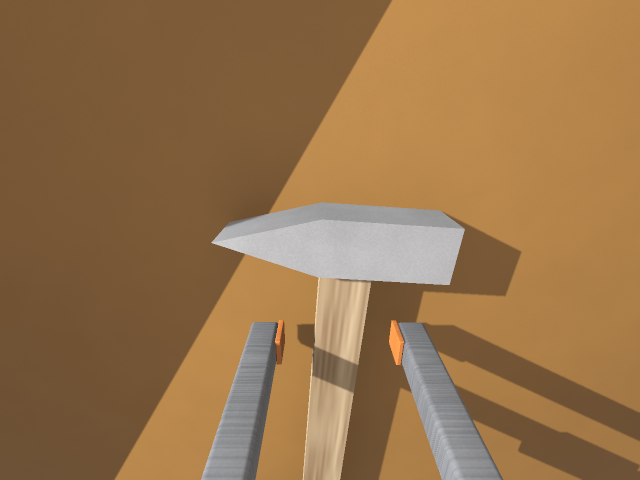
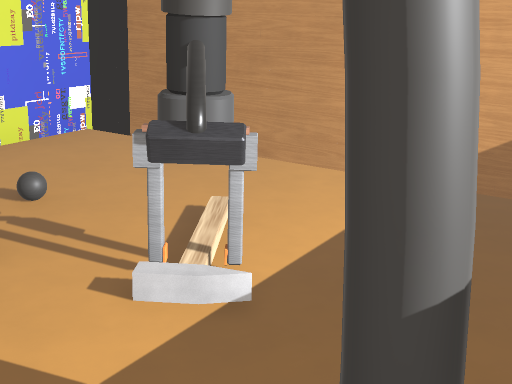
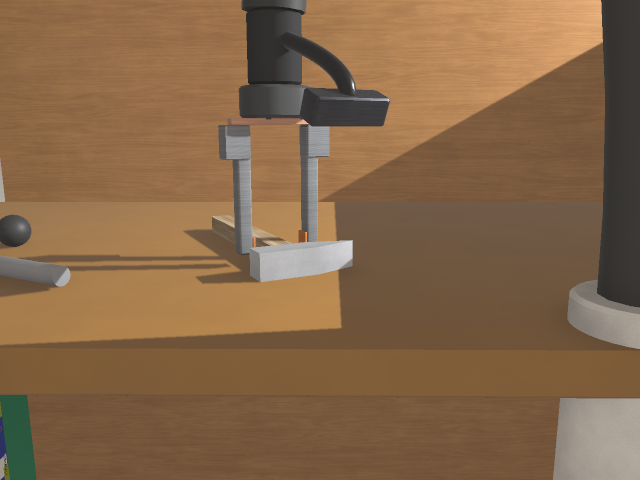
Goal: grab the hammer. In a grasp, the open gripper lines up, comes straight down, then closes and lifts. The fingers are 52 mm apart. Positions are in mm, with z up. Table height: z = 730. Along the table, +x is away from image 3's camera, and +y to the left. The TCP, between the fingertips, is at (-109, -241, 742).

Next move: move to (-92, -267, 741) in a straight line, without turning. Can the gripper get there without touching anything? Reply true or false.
false
